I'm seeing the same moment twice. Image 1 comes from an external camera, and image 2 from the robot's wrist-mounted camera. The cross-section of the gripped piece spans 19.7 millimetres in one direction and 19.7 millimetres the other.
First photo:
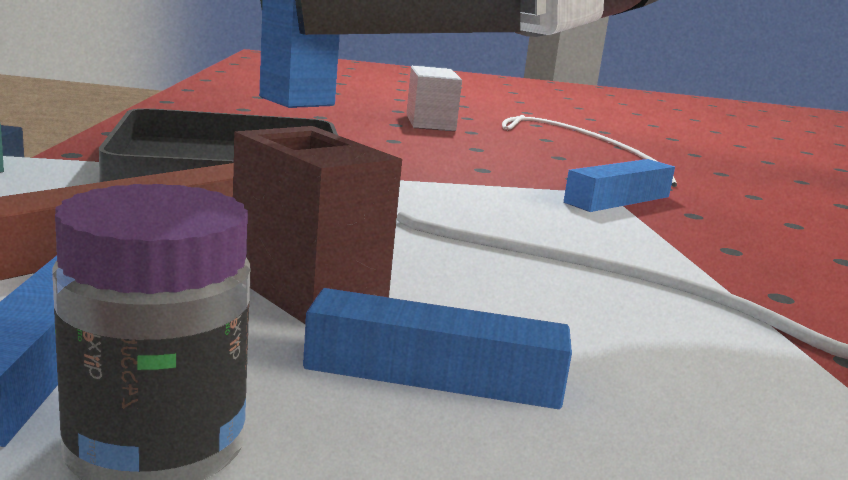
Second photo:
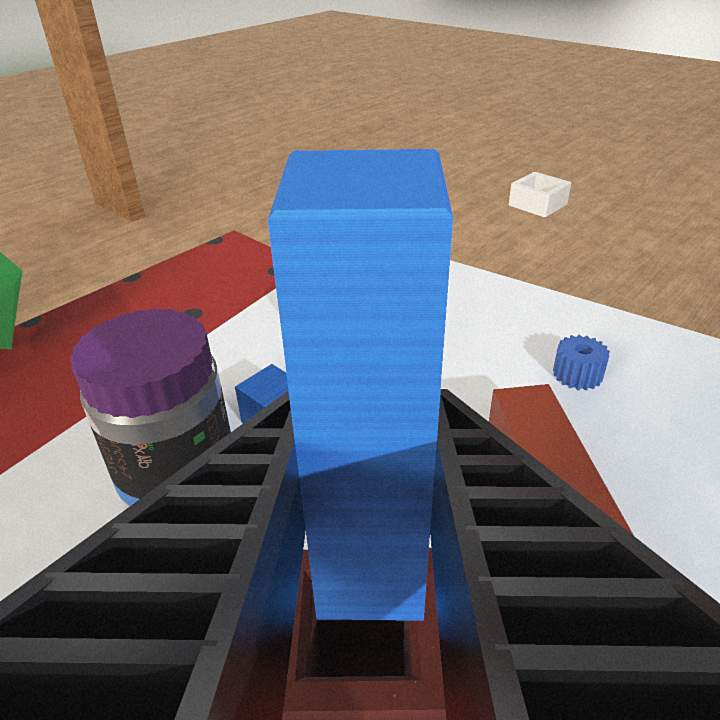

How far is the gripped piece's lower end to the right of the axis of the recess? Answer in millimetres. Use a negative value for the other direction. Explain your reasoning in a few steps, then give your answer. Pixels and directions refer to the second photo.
Tip at [370, 574], recess at [358, 620]
Gap along the axis ≈ 13.5 mm
Pushed straight in, it lands at [371, 611]
Its miss has a component of 13.3 px to the right
Scale that way ≈ 4.79 px/mm
Offset = 13.3 / 4.79 = 2.8 mm
Answer: 2.8
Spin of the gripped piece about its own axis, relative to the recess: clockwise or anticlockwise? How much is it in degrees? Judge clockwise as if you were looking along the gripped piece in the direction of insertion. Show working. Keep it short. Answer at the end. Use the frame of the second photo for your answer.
Across its tip, its midline runs from [324, 574] to [416, 574]
Matched to the recess, that would run from [324, 575] to [416, 573]
So it's rolled about 2° clockwise
Answer: 2 degrees clockwise
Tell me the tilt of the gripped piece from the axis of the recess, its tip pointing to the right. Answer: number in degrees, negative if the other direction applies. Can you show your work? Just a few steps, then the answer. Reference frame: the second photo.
Tip at [370, 574]
50 mm back along its center line: [366, 379]
If it were straight, that would be at [366, 379]
The difference has a component of 0.0 px to the left
At about 6.75 px/mm, that's 0.0 / 6.75 = 0.0 mm
Its top leans asin(0.0 / 50) = 0° that way
Answer: 0
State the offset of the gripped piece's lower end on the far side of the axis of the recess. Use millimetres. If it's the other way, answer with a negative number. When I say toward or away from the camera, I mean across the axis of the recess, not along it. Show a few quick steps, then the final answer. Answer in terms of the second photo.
The second photo: tip at [370, 574], recess at [358, 620]
The first photo: tip at [296, 102], recess at [303, 139]
Let g be the gap along the axis, d the offset away from the second photo's camera, and s the offset to the right in the second photo
s ≈ 2.8 mm
In the second photo it looks 8.2 mm out along the axis: 0.49 g + 0.87 d - 0.02 s = 8.2
In the first photo it looks 13.4 mm out along the axis: 0.97 g - 0.13 d + 0.18 s = 13.4
Solving: g = 13.5 mm, d = 1.9 mm
Answer: 1.9
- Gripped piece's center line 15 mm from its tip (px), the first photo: [299, 60]
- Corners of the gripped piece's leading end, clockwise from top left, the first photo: [262, 98], [304, 96], [331, 106], [289, 108]
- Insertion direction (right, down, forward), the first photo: [-0.10, 0.94, 0.32]
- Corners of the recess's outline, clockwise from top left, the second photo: [310, 576], [406, 574], [412, 671], [304, 673]
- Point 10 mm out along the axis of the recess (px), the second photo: [357, 593]
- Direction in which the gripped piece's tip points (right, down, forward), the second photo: [0.02, 0.80, 0.60]
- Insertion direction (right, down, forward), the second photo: [0.02, 0.80, 0.60]
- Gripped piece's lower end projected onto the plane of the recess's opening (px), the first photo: [295, 138]
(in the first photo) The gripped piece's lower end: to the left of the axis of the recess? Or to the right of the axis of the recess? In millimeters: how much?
3.2 mm left
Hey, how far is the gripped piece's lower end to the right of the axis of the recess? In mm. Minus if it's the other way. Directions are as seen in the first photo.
-3.2
